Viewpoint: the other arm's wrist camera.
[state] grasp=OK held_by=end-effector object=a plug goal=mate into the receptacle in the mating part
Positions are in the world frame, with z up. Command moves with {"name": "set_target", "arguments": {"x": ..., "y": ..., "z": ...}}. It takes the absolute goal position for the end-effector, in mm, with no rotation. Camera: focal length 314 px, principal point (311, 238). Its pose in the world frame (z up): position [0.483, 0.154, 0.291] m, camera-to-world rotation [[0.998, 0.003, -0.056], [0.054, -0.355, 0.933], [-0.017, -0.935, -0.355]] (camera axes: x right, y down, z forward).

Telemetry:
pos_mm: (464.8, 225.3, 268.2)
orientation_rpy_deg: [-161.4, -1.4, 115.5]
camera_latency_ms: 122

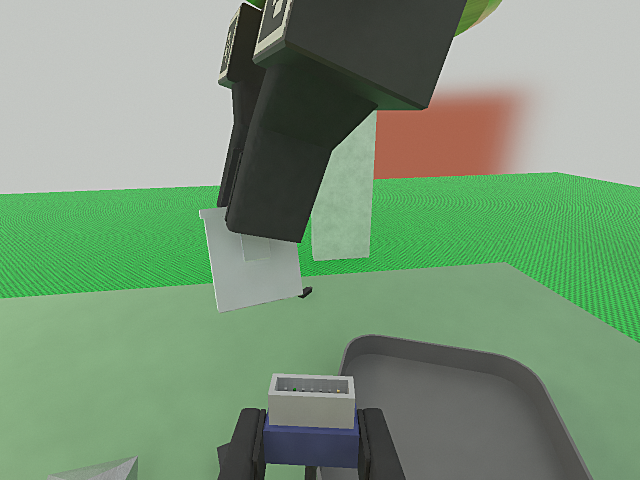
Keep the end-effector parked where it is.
{"name": "set_target", "arguments": {"x": 464.8, "y": 225.3, "z": 268.2}}
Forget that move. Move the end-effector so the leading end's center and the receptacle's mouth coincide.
{"name": "set_target", "arguments": {"x": 476.7, "y": 227.8, "z": 239.4}}
